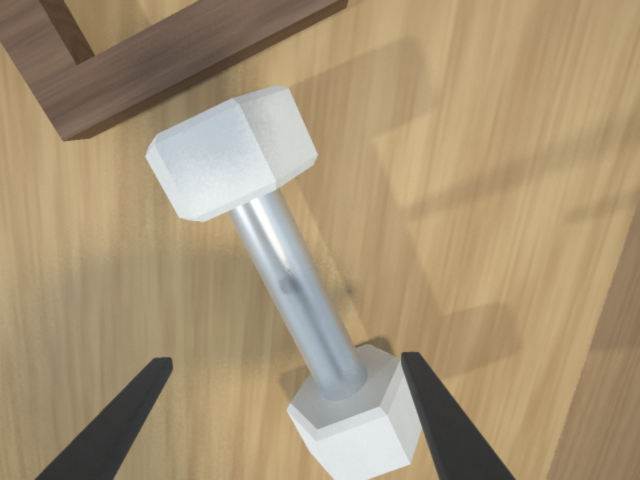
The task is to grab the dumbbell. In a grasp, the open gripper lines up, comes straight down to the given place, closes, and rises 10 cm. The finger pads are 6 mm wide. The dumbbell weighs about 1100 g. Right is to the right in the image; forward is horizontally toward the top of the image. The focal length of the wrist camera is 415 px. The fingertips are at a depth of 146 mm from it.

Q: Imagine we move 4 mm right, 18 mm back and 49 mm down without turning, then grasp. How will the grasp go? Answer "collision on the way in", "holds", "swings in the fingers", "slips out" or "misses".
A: swings in the fingers
